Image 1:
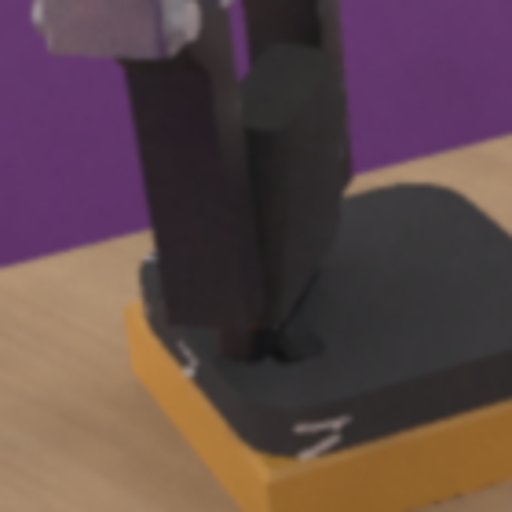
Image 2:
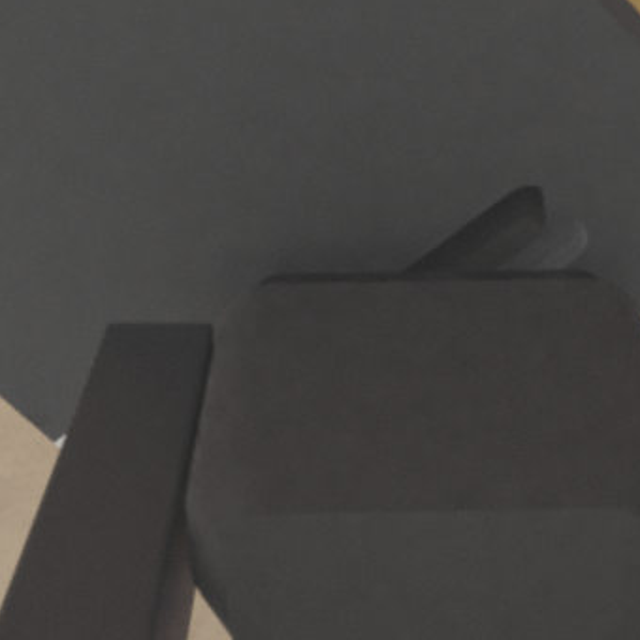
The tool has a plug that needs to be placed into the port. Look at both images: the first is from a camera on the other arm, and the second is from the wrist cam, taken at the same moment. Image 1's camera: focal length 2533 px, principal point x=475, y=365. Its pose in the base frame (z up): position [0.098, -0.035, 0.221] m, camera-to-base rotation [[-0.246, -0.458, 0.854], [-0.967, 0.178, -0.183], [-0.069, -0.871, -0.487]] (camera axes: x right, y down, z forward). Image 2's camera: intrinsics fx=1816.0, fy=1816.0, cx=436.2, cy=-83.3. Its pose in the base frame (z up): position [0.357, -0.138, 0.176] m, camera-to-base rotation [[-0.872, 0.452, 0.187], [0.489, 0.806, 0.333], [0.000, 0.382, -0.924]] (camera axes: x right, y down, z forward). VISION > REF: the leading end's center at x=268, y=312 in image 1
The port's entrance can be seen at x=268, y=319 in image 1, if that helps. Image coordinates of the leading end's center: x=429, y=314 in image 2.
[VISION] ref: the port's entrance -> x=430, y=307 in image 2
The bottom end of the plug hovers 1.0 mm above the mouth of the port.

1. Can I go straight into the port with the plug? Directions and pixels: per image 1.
No. Tilt the plug's tail end 7.8° left and 5.1° farther from the camera, pivoting on its leading end. Roll it 40.8° counterclockwise, as seen from its tail end. Then slide it straight in.
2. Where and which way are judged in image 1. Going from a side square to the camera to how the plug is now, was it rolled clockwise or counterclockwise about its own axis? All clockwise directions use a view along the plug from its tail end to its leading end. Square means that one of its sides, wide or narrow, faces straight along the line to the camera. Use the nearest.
clockwise
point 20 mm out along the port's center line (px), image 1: x=251, y=183
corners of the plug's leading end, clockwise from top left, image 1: x=274, y=261, x=323, y=271, x=261, y=367, x=209, y=356
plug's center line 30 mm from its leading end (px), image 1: x=276, y=112
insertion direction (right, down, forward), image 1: [0.07, 0.87, 0.49]
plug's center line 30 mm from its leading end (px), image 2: x=442, y=548
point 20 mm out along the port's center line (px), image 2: x=429, y=490
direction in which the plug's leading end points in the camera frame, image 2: [-0.03, -0.23, 0.97]
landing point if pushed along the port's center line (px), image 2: x=429, y=306
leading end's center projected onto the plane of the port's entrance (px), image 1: x=269, y=319
